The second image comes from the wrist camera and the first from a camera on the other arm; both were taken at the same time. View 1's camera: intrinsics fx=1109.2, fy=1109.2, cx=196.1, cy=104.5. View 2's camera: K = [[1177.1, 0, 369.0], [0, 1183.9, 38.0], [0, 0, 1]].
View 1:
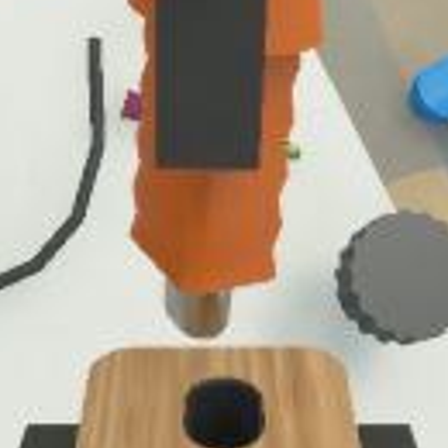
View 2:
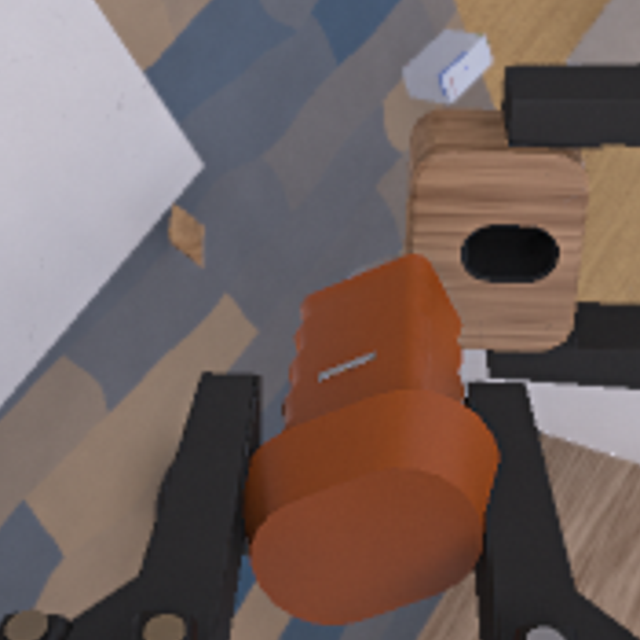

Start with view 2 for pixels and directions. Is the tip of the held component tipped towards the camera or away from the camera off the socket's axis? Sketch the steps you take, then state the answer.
If it were straight, the held component would be seen about 36° from end-on
It's seen about 30° from end-on
Its tail end leans 36 - 30 = 6° towards the camera, so its tip points away from the camera
=> away

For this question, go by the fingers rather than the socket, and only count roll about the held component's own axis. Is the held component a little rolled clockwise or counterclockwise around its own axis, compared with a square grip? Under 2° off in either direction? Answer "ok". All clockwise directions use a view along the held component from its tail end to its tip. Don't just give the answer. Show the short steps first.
Across its tip, its midline runs from (352, 291) to (414, 266)
Square in the fingers, that would run from (349, 277) to (418, 280)
So it's rolled about 28° counterclockwise
=> counterclockwise

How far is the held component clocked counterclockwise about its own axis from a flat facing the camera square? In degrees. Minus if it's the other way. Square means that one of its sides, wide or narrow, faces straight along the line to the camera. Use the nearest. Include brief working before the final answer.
Across its tip, its midline runs from (352, 291) to (414, 266)
Square to the camera, that would run from (349, 276) to (417, 281)
So it's rolled about 29° counterclockwise
=> 29

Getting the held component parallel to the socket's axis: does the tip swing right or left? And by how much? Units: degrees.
left, 1°

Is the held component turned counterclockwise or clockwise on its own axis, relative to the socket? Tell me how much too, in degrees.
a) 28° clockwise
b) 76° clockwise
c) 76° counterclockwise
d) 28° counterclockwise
d

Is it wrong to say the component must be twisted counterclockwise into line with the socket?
Yes

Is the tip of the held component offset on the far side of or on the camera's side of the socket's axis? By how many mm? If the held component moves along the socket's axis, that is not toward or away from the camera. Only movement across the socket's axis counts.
far side, 2.2 mm

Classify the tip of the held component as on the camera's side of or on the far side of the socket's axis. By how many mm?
far side, 2.2 mm

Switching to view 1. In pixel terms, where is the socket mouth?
(223, 412)

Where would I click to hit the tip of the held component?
(194, 319)

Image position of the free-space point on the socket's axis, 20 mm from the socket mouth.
(223, 301)

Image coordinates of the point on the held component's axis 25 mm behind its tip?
(206, 188)

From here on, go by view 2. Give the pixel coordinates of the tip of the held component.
(383, 278)

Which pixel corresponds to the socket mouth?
(509, 254)

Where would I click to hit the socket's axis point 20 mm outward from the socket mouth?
(520, 324)

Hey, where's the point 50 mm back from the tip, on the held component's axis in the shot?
(371, 461)

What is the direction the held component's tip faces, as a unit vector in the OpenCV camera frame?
[0.05, -0.32, 0.95]

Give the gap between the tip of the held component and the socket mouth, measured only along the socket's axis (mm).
1.9 mm

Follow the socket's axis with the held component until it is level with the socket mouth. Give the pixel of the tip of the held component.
(383, 272)

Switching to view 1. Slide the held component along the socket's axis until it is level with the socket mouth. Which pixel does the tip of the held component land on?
(194, 329)

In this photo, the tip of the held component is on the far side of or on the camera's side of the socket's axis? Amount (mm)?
far side, 22.7 mm

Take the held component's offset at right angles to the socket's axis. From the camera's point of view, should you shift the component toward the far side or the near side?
The near side
